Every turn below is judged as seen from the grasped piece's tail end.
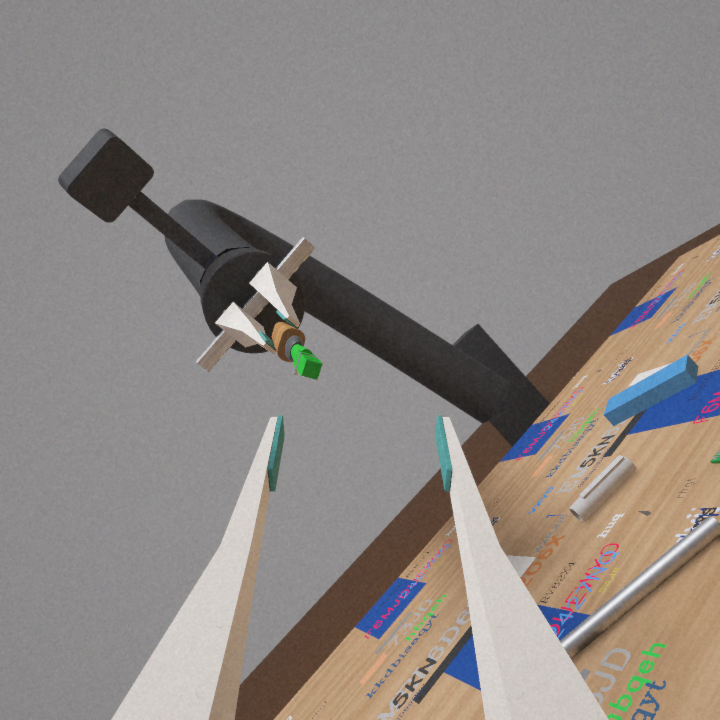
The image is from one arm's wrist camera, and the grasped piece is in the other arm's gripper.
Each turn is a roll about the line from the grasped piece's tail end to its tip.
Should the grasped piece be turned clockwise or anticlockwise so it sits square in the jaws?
Anticlockwise
